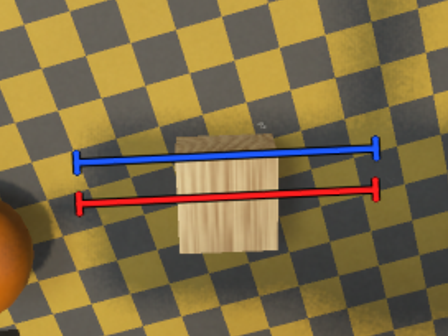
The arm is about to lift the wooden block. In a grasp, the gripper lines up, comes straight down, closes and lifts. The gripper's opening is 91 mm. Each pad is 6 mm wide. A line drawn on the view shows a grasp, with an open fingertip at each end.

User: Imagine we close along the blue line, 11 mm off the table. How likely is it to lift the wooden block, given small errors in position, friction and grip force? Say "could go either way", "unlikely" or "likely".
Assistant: likely
